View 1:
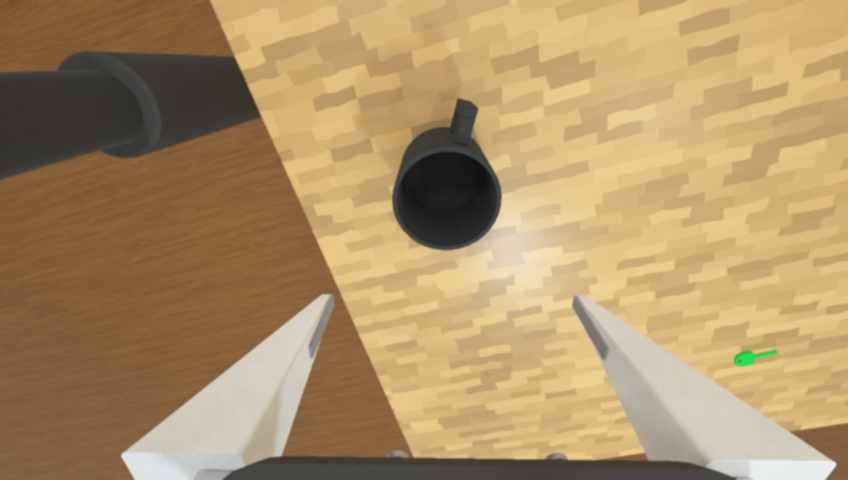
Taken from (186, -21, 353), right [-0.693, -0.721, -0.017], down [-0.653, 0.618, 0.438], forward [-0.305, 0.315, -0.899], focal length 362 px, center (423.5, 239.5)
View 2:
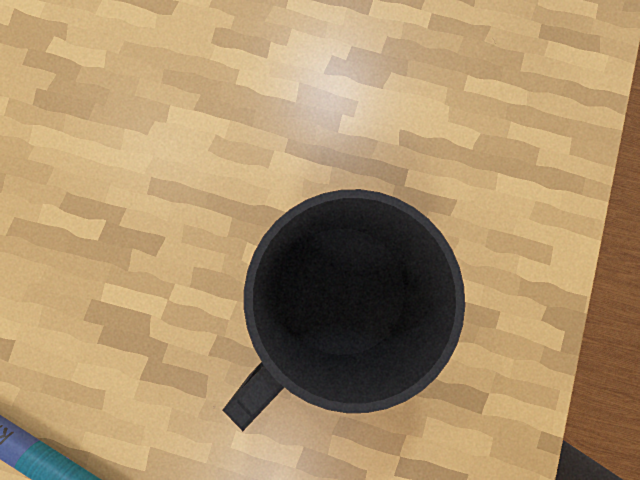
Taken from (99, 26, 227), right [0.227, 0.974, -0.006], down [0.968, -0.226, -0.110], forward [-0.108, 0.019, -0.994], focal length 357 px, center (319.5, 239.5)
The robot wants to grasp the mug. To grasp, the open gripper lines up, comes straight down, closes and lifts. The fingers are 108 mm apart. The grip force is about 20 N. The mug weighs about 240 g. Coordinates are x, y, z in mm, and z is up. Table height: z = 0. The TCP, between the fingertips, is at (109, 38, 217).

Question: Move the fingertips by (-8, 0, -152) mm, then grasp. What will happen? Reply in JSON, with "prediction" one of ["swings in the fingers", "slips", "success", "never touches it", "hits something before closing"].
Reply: {"prediction": "success"}

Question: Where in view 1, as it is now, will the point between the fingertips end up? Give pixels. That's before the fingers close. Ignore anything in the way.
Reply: (448, 199)

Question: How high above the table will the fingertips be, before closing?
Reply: 65 mm
